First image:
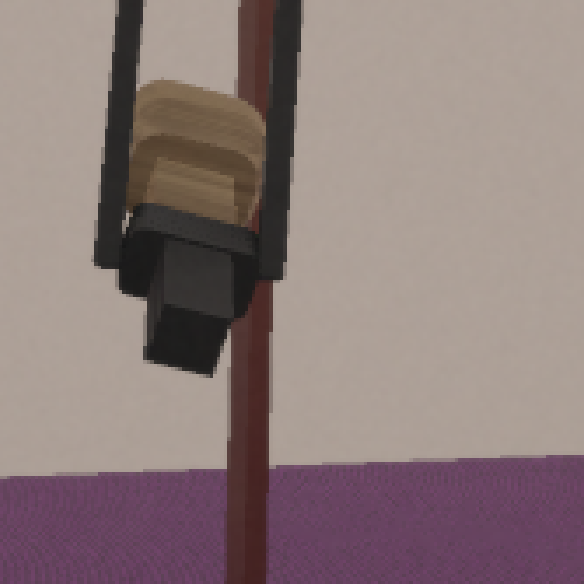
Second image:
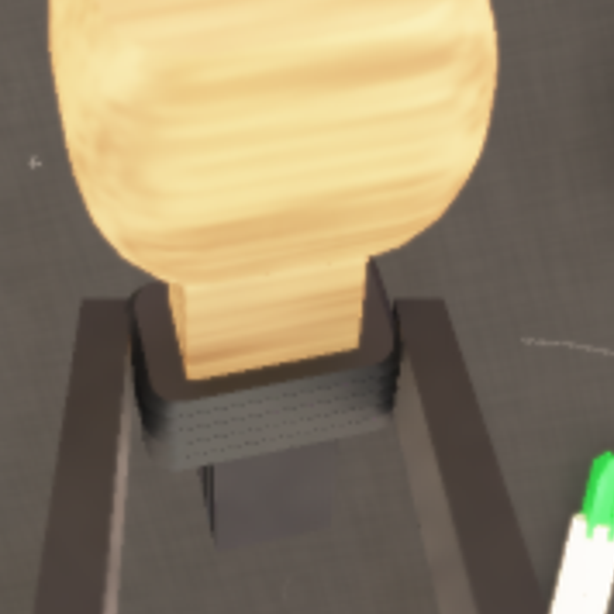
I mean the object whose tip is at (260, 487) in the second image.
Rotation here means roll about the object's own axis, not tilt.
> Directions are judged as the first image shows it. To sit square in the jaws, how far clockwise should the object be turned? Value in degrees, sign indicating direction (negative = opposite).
-12

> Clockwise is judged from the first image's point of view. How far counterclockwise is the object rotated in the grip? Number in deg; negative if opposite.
-12

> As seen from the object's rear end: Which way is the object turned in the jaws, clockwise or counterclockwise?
counterclockwise
